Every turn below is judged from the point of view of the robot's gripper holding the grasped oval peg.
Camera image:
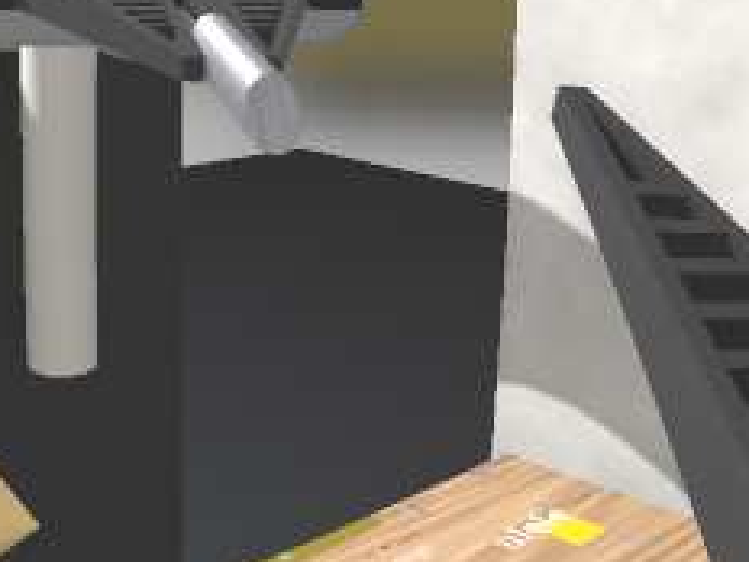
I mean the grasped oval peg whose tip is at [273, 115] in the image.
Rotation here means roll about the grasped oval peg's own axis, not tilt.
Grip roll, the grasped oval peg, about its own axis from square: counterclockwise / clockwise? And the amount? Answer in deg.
clockwise, 14°
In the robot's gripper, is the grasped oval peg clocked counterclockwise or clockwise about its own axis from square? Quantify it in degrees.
clockwise, 14°
